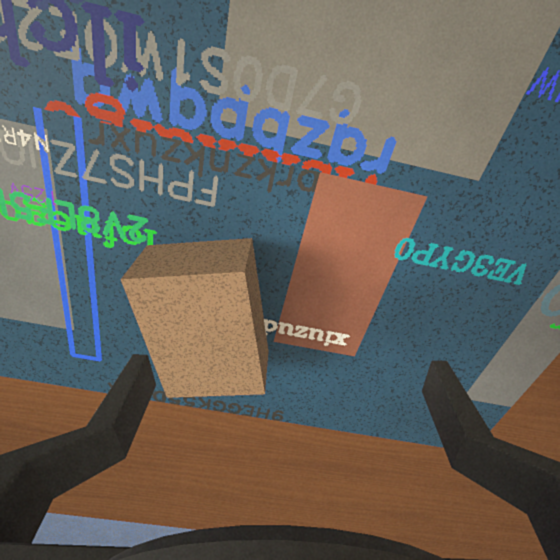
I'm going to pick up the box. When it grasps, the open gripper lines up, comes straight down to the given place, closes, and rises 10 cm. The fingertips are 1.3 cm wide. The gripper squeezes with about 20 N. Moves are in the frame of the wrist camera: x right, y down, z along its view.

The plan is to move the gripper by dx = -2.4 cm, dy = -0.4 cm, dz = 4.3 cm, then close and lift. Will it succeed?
Yes.

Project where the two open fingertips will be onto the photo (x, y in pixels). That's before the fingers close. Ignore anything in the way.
(133, 334) and (326, 337)

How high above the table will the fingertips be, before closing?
1.6 cm
